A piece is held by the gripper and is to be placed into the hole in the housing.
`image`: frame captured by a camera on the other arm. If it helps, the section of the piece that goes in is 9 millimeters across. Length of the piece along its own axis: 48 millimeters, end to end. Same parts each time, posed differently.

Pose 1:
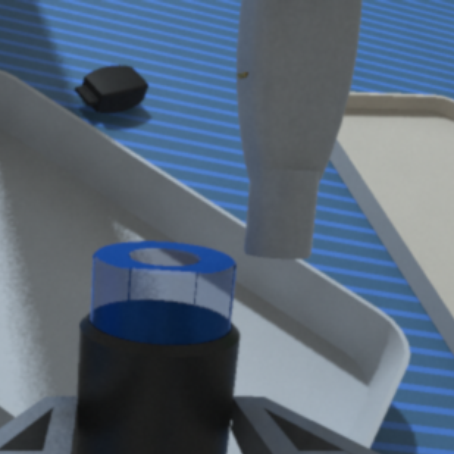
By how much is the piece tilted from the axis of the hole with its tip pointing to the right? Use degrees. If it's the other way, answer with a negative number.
1.1

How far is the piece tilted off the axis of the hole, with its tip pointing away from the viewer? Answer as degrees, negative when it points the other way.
-6.9

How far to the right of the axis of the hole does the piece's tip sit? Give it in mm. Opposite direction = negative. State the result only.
15.2
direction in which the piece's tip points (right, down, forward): [-0.04, 0.97, 0.24]

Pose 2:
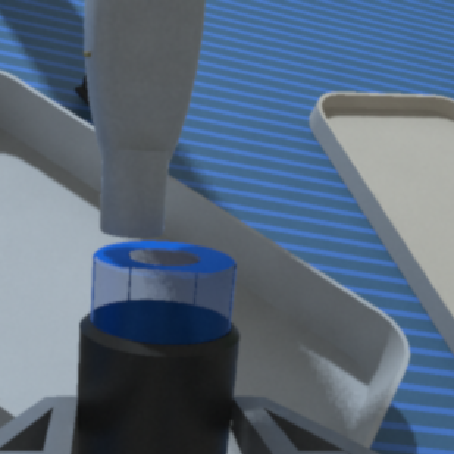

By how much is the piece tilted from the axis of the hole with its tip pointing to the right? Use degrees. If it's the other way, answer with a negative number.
-0.1

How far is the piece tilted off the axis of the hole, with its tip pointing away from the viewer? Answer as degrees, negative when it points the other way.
-0.5

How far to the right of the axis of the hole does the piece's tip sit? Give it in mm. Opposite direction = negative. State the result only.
-4.8
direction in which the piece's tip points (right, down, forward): [-0.05, 0.94, 0.34]

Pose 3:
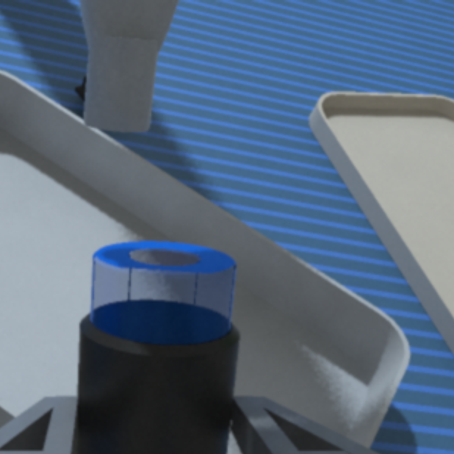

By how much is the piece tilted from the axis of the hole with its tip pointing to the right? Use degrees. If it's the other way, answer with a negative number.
-2.8

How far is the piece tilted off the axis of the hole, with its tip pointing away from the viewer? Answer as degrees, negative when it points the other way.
2.5

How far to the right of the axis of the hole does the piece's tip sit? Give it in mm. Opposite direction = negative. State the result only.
-7.7
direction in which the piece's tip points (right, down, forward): [-0.09, 0.91, 0.40]

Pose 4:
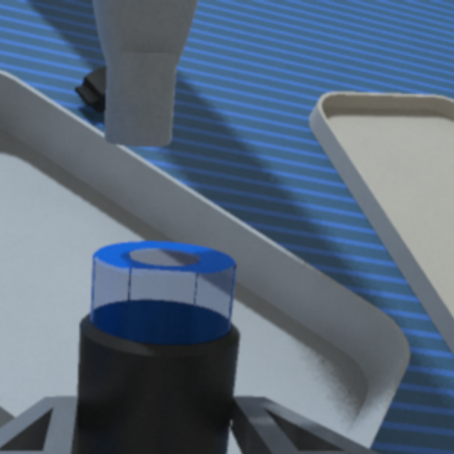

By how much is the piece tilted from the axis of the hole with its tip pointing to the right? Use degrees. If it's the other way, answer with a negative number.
0.3

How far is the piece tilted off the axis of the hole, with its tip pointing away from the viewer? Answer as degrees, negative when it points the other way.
2.3

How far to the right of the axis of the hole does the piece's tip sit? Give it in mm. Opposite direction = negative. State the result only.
-4.7
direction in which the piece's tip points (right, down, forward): [-0.03, 0.92, 0.39]

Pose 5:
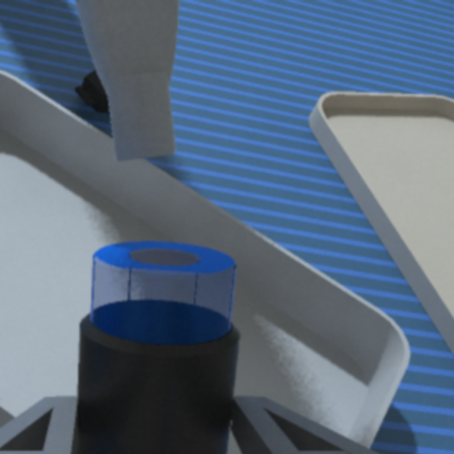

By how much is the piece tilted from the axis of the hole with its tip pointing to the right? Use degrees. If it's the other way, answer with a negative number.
10.5

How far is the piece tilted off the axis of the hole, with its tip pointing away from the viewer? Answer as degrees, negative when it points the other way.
-5.6

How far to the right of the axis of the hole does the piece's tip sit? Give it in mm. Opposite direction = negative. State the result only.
-3.6
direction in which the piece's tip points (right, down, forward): [0.13, 0.96, 0.25]

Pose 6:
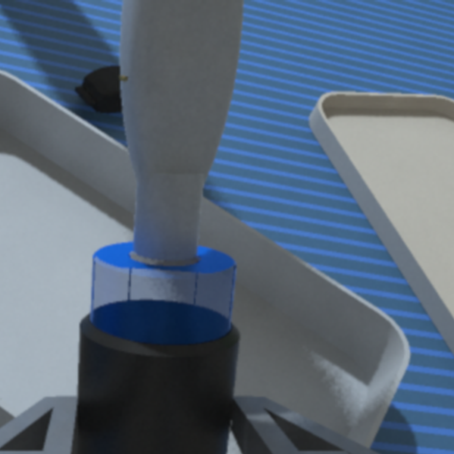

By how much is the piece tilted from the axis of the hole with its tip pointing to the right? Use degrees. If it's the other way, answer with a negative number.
0.0

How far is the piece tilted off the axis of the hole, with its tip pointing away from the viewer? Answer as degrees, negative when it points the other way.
0.0

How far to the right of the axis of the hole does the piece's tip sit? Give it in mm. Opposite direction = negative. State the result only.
0.0
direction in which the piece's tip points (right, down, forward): [-0.04, 0.93, 0.35]

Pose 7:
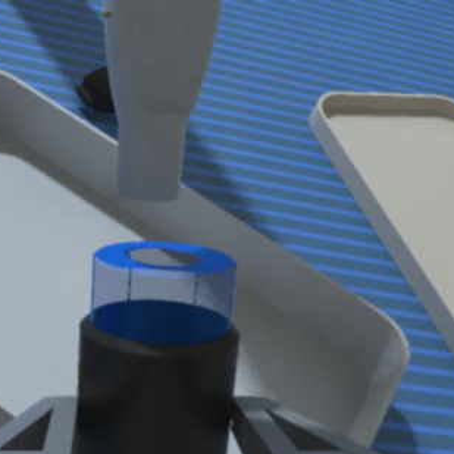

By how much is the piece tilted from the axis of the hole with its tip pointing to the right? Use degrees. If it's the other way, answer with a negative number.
-1.1

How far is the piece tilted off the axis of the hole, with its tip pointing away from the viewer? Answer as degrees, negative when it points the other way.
0.0

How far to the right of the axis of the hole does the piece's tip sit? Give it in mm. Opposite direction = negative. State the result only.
-3.1
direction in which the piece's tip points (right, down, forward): [-0.06, 0.93, 0.35]

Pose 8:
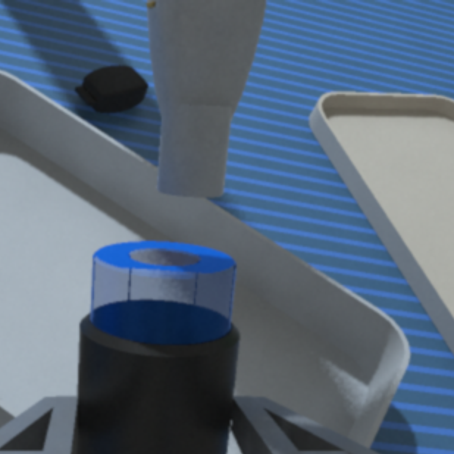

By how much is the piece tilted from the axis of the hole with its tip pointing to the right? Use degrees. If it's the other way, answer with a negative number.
-0.3

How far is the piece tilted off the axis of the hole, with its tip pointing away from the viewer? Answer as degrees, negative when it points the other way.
-2.1

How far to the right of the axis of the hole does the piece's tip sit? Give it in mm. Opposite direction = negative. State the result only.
2.8
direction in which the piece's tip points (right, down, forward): [-0.05, 0.95, 0.32]
